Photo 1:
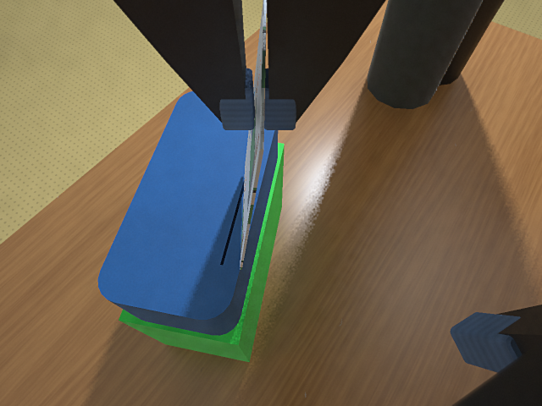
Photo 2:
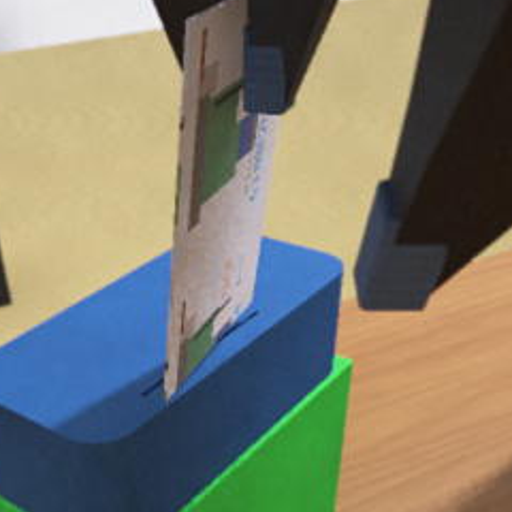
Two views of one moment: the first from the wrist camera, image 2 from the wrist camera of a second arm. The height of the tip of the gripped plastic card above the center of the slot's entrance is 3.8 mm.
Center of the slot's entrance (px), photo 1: (236, 211)
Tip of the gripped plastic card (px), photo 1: (243, 213)
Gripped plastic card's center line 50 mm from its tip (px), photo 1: (252, 148)
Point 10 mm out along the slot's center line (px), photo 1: (234, 200)
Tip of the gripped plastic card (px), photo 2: (211, 347)
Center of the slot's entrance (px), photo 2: (203, 350)
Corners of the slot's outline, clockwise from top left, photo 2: (142, 393), (253, 312), (257, 313), (146, 395)
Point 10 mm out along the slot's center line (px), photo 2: (203, 319)
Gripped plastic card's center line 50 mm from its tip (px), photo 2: (230, 169)
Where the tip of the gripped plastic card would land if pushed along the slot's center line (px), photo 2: (211, 358)
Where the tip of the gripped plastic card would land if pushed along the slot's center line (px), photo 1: (244, 216)

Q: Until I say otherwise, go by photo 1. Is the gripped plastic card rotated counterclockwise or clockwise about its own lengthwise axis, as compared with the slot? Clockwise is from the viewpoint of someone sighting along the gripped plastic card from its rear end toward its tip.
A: Counterclockwise

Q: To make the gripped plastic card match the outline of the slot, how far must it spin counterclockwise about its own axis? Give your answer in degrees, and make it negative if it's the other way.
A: -10.9

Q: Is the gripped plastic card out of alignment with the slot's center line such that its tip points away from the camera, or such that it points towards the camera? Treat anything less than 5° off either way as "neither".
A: neither

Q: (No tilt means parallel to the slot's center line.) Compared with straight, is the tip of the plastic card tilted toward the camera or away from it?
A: The tip is tilted 3.3° away from the camera.

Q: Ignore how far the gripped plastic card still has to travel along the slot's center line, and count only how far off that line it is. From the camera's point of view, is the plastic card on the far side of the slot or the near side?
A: The near side

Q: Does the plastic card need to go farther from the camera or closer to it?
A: Farther from the camera, by 3.7 mm.

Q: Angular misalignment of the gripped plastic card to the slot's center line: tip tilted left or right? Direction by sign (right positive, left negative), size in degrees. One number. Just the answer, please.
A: -7.3

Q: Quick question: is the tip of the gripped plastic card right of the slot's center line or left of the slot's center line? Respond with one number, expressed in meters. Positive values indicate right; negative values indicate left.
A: 0.0030

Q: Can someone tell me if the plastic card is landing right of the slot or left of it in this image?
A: It's landing right of it.

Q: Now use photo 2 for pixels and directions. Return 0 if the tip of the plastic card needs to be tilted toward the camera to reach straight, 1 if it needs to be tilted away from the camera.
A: 0

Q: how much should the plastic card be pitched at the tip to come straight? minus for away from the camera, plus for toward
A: +5.1°
